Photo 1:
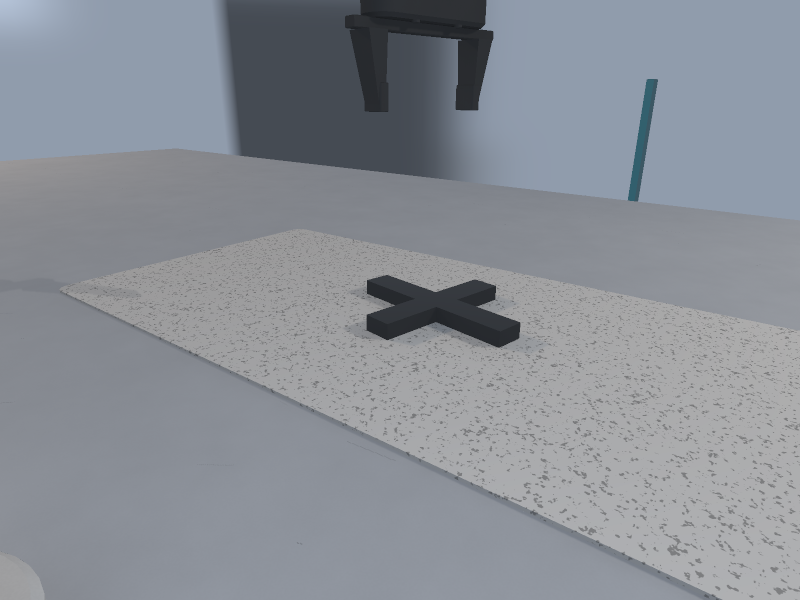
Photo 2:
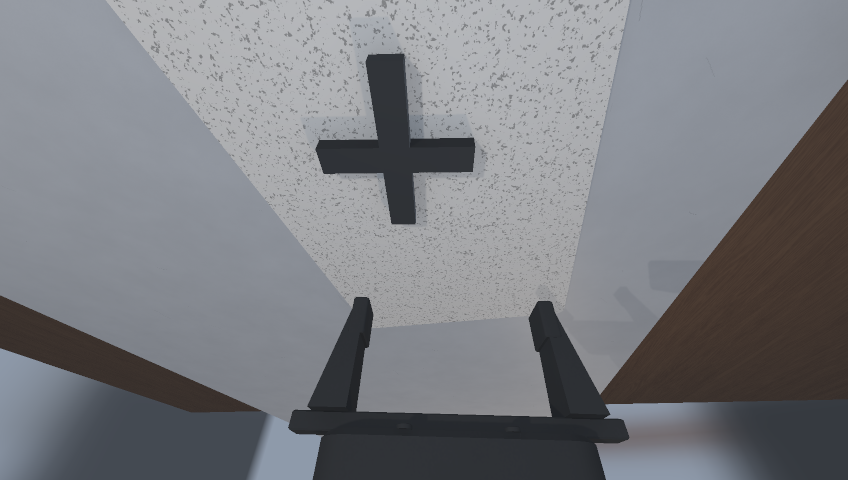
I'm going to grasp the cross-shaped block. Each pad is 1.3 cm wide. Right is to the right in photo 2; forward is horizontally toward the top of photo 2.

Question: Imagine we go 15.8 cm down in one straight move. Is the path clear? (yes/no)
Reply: no
